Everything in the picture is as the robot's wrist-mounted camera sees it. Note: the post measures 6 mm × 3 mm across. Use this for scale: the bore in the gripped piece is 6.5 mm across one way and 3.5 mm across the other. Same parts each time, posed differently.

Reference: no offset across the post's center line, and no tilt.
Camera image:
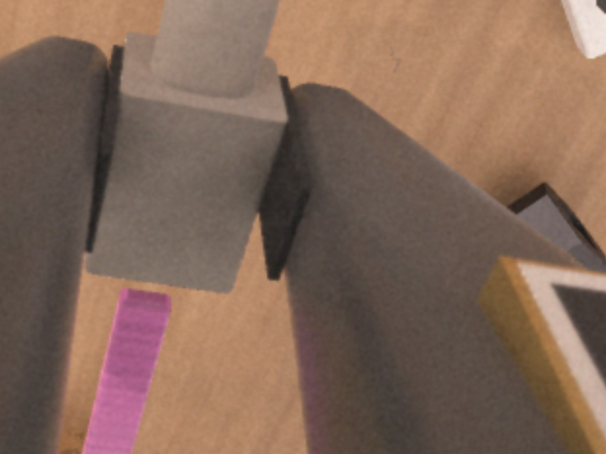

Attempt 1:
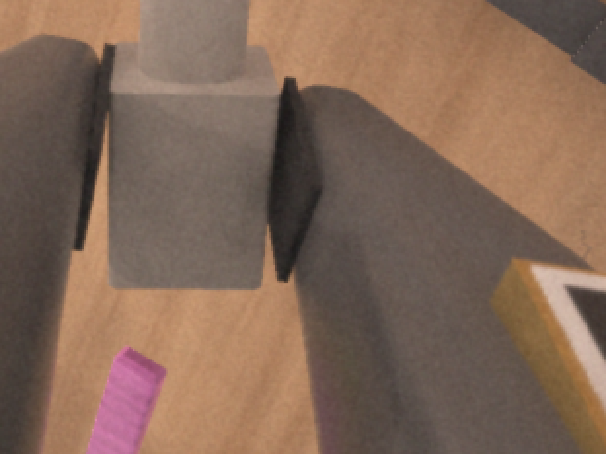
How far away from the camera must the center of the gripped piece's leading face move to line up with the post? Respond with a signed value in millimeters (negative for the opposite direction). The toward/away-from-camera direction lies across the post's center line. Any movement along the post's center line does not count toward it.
-1
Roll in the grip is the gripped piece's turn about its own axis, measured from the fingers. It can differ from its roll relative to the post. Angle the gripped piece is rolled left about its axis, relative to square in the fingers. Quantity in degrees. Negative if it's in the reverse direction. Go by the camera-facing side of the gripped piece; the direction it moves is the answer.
0
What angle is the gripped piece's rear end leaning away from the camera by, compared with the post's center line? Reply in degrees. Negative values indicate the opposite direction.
3
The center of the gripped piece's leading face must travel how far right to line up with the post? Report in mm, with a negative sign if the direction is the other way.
-1
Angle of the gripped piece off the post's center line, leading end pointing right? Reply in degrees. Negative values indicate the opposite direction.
13
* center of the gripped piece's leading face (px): [183, 254]
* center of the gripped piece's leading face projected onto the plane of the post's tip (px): [151, 354]
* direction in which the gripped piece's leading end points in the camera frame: [-0.05, 0.91, 0.42]

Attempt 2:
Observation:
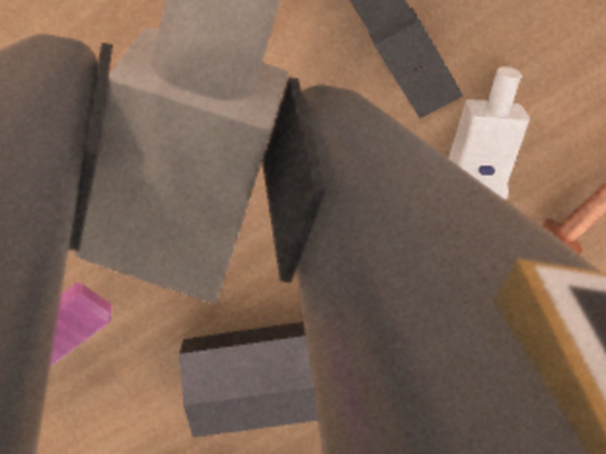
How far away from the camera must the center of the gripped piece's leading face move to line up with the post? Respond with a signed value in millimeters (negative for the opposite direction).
4
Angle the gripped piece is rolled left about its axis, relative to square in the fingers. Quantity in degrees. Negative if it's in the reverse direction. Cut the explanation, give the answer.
15
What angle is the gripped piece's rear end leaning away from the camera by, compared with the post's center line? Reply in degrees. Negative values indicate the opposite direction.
-18
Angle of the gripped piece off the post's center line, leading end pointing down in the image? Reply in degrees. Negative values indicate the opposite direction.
29
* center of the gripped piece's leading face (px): [159, 245]
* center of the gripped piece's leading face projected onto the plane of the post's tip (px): [80, 306]
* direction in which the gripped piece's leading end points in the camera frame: [-0.22, 0.84, 0.49]

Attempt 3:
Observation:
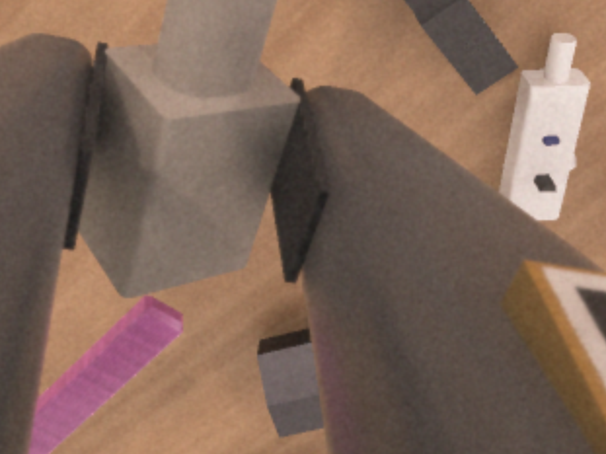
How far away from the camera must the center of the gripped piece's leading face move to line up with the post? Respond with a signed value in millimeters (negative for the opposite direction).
6
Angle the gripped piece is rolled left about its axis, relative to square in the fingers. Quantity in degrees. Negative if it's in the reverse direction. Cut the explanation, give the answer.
-30
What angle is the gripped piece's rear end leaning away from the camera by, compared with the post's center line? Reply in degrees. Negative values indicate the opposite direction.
-14
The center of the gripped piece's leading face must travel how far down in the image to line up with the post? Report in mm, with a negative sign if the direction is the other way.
6
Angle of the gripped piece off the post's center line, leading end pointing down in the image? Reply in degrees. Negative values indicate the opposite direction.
23
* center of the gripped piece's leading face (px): [159, 245]
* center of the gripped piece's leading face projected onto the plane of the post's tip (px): [112, 292]
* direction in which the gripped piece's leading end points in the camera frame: [-0.22, 0.84, 0.49]

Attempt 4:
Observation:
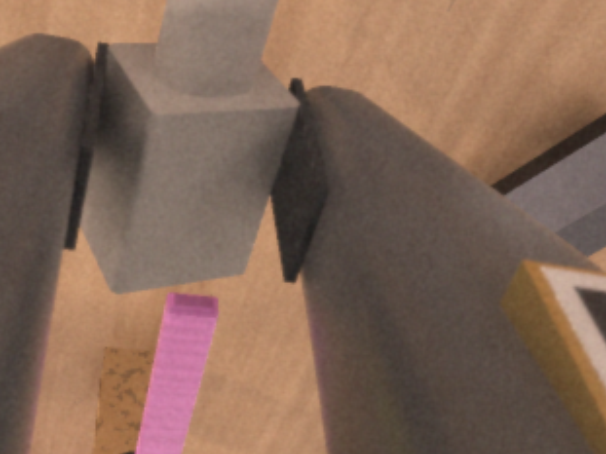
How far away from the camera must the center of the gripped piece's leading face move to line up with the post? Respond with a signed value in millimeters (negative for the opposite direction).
-1
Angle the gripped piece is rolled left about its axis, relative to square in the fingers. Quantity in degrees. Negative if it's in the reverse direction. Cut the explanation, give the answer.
-23
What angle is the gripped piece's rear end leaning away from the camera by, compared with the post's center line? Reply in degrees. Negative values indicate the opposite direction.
10
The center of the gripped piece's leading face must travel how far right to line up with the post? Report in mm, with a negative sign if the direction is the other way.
5
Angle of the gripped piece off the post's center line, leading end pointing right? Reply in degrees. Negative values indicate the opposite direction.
-3
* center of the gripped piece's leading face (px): [159, 245]
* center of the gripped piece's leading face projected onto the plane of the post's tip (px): [152, 284]
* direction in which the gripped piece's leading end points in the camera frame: [-0.22, 0.84, 0.49]

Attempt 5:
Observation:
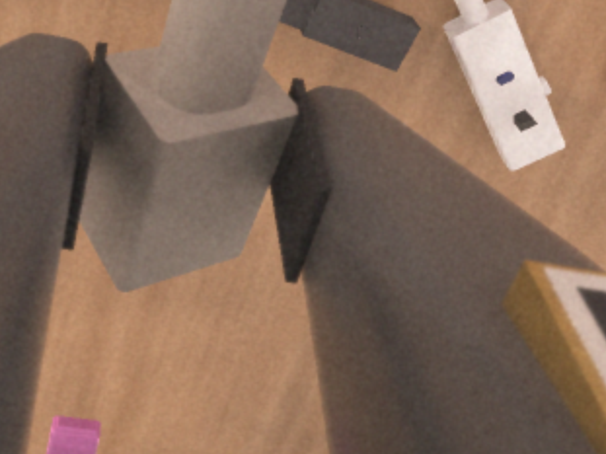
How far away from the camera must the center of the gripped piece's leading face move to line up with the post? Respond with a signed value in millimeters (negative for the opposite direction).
-3
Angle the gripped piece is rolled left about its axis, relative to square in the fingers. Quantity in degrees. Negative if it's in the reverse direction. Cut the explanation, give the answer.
-30
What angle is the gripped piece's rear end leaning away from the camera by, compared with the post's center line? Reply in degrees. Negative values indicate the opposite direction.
-13
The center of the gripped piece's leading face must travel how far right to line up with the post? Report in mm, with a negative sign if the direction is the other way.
-4
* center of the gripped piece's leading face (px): [157, 232]
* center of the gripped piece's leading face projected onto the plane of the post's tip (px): [114, 412]
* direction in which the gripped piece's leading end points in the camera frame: [-0.24, 0.75, 0.62]

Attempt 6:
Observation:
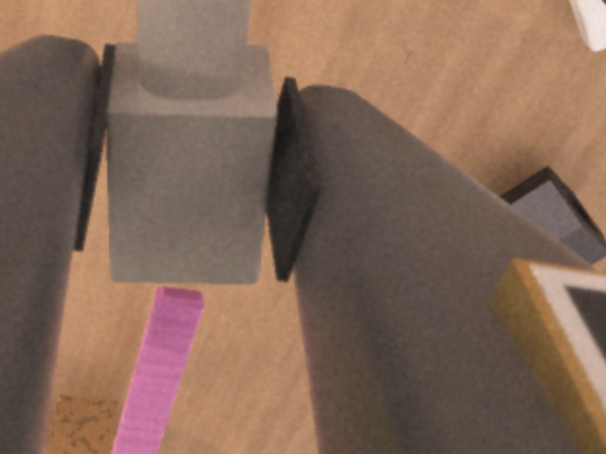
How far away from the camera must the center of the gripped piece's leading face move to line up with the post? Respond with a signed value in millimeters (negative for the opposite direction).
4
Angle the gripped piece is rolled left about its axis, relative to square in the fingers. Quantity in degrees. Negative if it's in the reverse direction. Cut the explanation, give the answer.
0
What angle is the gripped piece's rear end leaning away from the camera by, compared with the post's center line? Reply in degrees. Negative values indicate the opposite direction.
-3
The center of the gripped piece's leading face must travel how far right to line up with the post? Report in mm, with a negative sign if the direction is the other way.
1
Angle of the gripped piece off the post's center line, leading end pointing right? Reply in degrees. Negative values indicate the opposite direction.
10
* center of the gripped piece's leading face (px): [185, 242]
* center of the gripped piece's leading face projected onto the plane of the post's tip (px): [164, 313]
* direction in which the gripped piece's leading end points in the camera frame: [-0.04, 0.83, 0.56]

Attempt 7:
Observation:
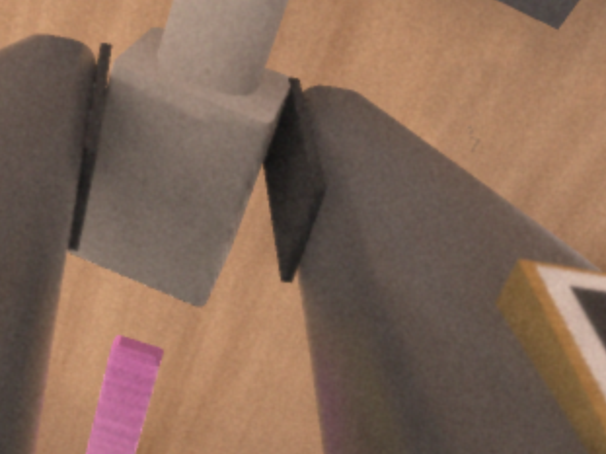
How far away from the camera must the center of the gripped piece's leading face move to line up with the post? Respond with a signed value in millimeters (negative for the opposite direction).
0
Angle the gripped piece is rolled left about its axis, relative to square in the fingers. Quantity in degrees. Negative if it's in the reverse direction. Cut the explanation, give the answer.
19
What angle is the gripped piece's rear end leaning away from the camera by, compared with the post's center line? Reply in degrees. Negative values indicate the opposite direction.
5
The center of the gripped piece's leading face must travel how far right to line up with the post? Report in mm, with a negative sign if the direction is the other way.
1
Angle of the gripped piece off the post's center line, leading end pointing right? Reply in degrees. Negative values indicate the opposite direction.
-3
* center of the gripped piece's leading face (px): [151, 249]
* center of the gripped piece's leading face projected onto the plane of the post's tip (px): [127, 342]
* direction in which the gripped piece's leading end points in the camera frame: [-0.28, 0.87, 0.41]
